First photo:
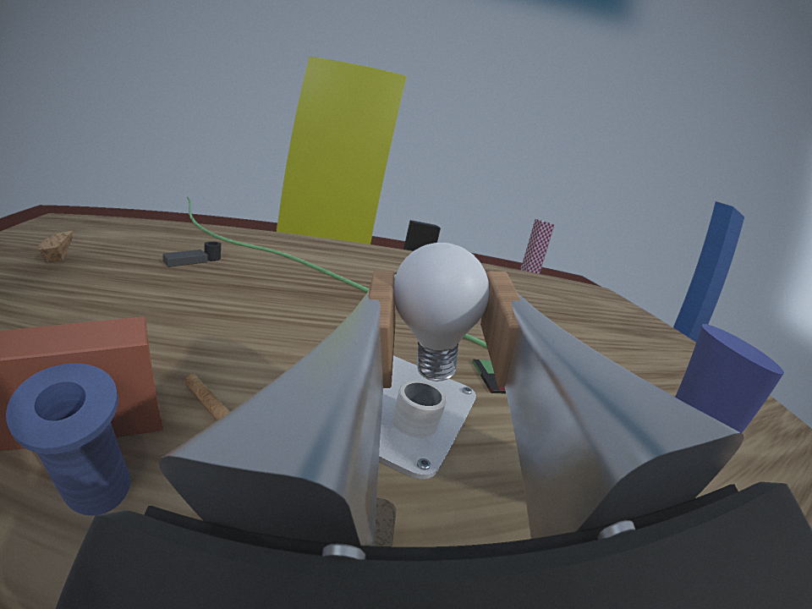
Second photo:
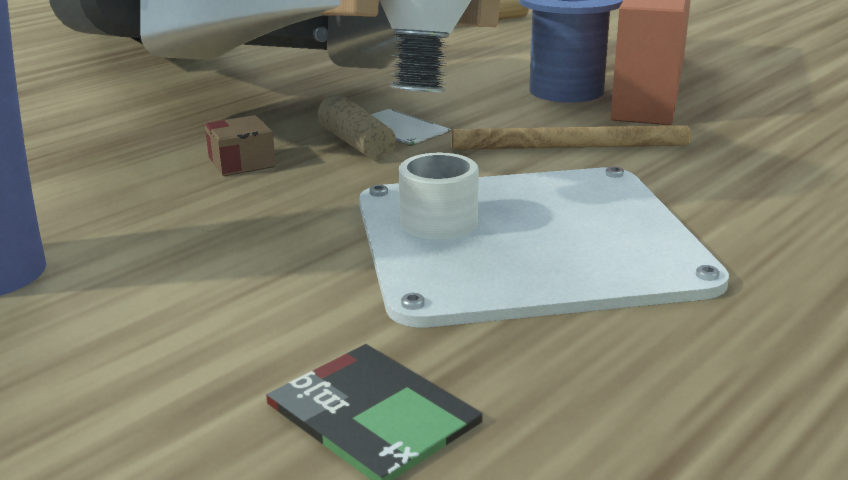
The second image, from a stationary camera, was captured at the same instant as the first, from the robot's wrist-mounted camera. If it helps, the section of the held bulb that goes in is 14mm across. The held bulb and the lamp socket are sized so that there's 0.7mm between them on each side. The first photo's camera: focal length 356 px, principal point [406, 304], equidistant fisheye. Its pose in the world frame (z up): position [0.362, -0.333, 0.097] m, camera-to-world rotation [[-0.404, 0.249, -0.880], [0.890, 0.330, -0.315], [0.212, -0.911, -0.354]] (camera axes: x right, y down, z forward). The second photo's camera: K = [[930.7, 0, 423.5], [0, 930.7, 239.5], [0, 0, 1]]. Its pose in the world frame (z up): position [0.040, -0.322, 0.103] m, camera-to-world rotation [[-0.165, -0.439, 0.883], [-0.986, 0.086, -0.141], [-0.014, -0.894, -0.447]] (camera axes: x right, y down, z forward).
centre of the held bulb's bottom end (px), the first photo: [436, 369]
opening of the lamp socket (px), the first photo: [423, 394]
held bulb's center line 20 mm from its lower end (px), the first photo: [439, 321]
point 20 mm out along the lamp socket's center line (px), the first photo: [436, 350]
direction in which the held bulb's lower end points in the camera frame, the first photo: [0.00, 0.86, 0.51]
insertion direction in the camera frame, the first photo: [-0.21, 0.91, 0.35]
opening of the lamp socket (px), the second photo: [438, 166]
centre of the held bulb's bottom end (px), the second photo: [417, 90]
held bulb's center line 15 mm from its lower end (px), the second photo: [421, 26]
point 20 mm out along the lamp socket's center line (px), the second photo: [438, 86]
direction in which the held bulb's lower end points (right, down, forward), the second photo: [-0.07, 0.98, 0.20]
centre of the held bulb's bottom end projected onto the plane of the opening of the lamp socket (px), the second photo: [418, 156]
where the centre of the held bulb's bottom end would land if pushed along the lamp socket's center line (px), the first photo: [424, 406]
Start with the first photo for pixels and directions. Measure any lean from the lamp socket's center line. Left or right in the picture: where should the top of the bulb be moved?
Right
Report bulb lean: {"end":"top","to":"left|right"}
{"end":"top","to":"left"}
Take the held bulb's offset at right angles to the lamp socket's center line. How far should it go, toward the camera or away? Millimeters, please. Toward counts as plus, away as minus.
-8.1 mm
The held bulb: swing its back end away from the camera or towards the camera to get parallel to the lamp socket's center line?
away
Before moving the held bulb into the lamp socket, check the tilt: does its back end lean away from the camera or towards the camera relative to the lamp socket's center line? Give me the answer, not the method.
towards
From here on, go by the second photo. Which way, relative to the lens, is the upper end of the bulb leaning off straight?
Away from the lens
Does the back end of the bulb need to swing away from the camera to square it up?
No
